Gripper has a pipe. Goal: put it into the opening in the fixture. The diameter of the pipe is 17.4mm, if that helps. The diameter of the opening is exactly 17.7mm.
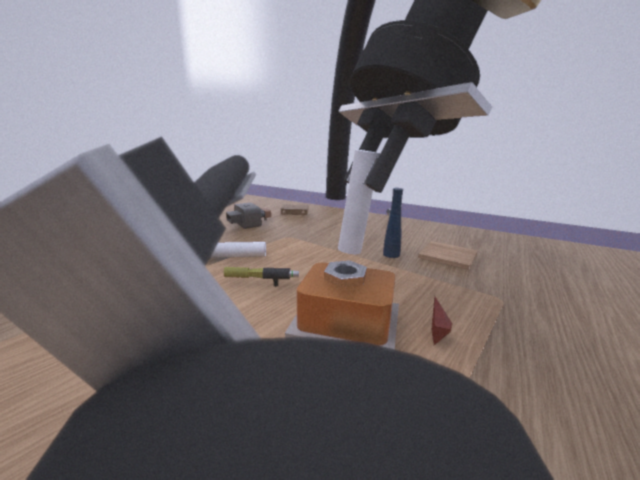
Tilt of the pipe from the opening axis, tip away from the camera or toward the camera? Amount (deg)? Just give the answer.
Toward, 5°
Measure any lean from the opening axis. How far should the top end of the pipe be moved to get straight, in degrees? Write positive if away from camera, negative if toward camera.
-5°
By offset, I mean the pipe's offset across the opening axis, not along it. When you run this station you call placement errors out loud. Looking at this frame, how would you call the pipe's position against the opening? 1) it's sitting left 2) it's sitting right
2
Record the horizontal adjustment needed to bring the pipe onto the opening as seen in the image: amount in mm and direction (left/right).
1.9 mm left
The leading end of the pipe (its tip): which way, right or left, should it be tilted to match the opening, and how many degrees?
Right, 7°
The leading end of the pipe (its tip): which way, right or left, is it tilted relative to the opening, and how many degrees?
Left, 7°
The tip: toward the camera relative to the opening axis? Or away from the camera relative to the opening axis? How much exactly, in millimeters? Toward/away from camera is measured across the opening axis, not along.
Away, 0.8 mm
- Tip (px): (349, 250)
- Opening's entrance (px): (345, 268)
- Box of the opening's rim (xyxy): [334, 263, 357, 273]
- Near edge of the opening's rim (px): (345, 273)
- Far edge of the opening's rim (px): (346, 264)
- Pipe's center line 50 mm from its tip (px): (361, 182)
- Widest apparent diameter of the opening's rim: 24 px
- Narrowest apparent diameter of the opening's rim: 10 px
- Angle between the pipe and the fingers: 22°
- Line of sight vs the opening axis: 65°
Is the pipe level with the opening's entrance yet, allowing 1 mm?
No
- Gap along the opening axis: 14.8 mm
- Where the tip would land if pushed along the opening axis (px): (348, 268)
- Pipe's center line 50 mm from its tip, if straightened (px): (353, 182)
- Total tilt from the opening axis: 8°
